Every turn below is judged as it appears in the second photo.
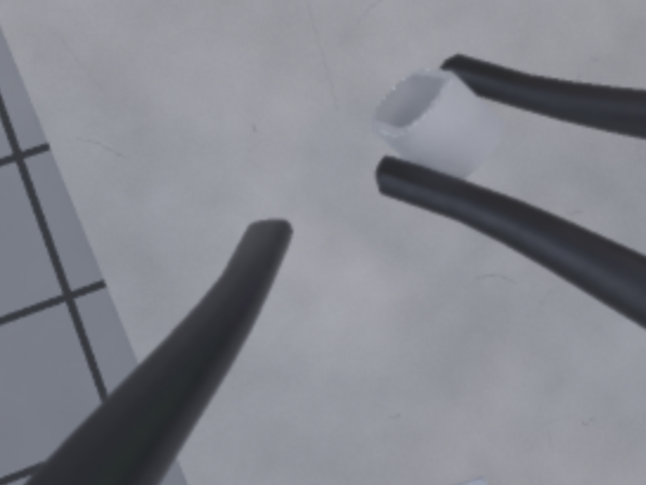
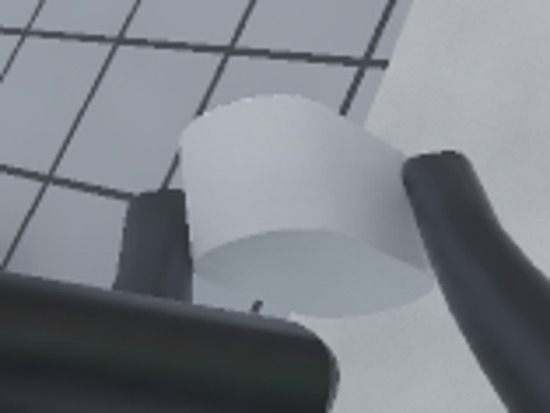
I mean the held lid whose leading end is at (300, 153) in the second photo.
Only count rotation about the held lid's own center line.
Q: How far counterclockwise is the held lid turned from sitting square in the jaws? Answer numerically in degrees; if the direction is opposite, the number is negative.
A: 29
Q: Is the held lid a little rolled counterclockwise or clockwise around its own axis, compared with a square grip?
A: counterclockwise
